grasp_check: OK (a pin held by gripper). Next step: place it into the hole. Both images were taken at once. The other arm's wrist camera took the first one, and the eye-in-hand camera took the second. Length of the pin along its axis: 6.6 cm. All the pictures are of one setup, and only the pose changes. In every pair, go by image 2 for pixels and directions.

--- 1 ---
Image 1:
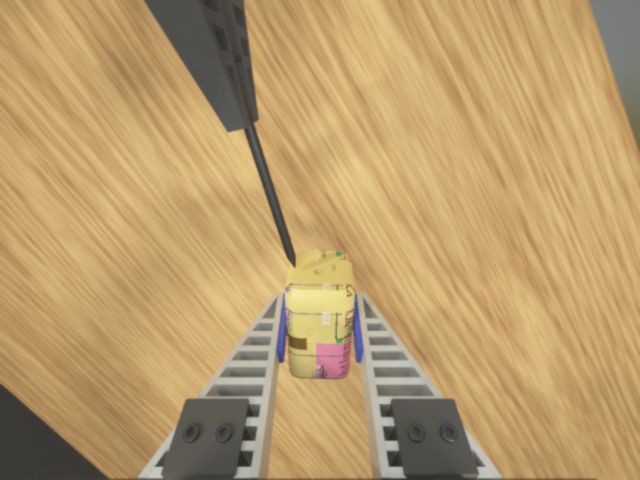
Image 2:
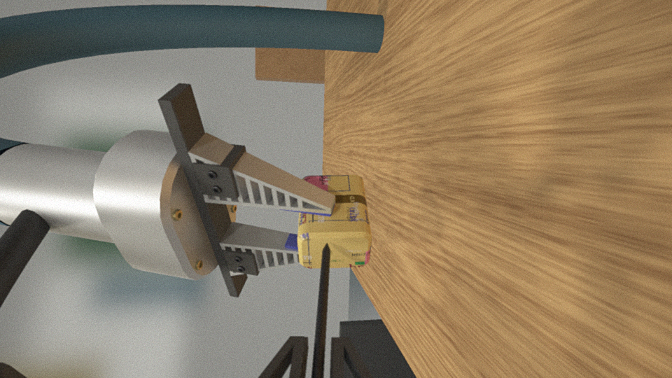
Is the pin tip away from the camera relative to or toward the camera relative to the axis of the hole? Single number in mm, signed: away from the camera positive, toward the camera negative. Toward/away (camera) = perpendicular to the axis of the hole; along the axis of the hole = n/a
-8
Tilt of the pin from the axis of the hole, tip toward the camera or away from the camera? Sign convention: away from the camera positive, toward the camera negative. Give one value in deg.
+13
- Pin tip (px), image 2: (326, 243)
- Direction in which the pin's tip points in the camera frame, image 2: [0.02, -0.47, 0.89]
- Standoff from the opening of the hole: 2 mm

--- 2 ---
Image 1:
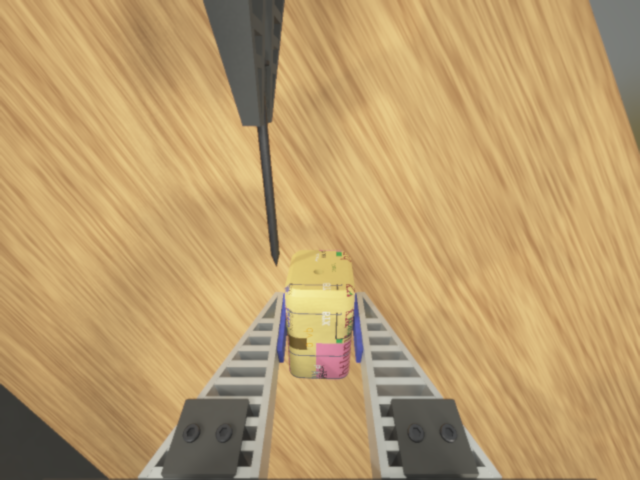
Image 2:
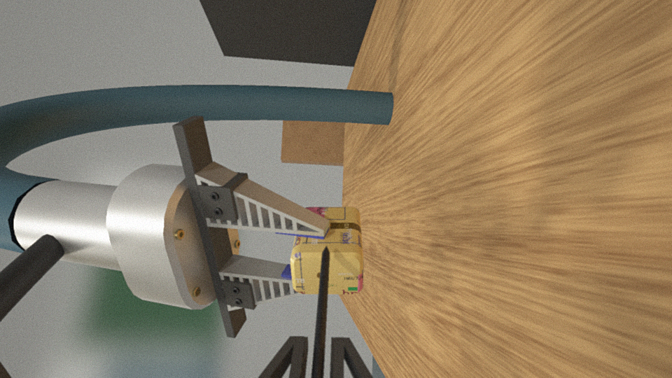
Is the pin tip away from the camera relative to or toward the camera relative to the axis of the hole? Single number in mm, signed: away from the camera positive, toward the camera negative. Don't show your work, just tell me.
-16
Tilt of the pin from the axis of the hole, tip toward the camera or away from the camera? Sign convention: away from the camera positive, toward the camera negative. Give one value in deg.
+2
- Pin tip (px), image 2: (326, 246)
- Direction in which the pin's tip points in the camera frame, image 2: [0.02, -0.44, 0.90]
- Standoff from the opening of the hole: 0 mm
